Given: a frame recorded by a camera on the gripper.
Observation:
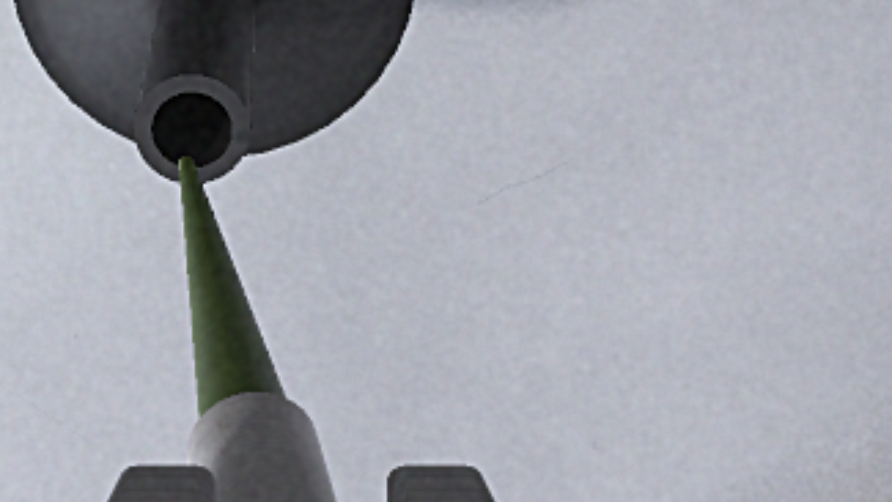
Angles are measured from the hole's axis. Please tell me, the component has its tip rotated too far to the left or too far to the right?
Too far to the left.
